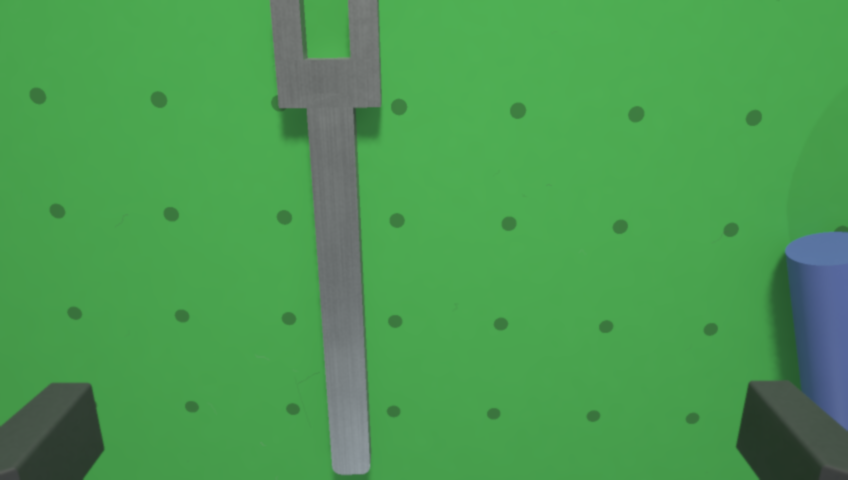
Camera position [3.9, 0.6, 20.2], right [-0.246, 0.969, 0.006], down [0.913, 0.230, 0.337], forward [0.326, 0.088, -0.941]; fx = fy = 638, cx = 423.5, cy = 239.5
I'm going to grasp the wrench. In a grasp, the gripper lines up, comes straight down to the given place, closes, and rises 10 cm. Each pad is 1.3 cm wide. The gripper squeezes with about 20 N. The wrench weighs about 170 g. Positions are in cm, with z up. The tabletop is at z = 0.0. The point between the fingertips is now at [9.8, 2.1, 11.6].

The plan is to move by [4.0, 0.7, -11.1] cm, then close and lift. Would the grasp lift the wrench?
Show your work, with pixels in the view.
Open fingertips: [263, 323] and [561, 322]
Their height above the table: 0.5 cm
Way in: clear.
The fingers overlap it by 0.3 cm from their tips.
Width at the pads: 1.6 cm
Once gripped, the pads press on it head-on.
Weight: about 170 g
Center of mass: [339, 239], 3.0 cm horizontally from the middle of where it's gripped
The pads can hold that.
Answer: Yes.
